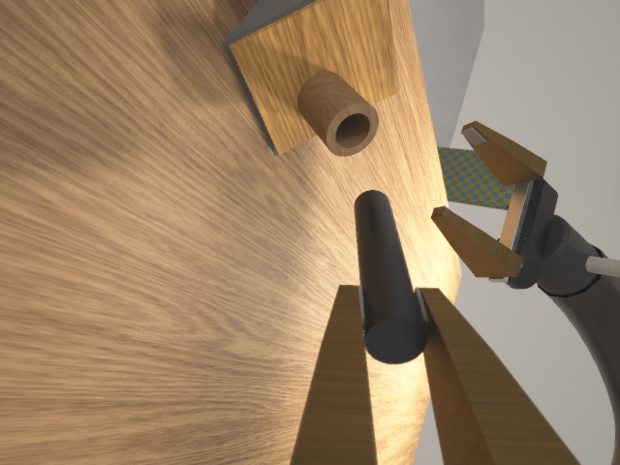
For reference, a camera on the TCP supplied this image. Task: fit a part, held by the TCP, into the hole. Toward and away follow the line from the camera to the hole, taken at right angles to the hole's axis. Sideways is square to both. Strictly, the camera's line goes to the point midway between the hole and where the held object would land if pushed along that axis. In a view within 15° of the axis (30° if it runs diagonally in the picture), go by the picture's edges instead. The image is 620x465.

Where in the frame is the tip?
(372, 206)

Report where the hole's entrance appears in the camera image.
(352, 131)

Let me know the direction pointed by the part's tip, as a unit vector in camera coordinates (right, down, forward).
[0.06, -0.48, 0.88]

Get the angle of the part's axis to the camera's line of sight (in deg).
25°

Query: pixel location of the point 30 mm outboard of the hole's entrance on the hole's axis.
(380, 161)

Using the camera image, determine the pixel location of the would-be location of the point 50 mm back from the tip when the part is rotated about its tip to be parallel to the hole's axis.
(424, 272)

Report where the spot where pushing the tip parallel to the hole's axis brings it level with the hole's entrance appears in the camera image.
(345, 172)

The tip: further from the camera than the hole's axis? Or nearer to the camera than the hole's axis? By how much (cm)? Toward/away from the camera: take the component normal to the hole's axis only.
Further, 2.08 cm

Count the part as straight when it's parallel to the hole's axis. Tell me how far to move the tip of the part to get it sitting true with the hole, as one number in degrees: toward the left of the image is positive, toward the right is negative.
10°

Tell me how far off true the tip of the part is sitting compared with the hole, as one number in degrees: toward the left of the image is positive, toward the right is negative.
-10°

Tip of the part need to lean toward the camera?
Yes

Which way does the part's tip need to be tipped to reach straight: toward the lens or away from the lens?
Toward the lens, by 30°.

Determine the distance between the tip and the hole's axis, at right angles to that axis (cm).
2.78 cm
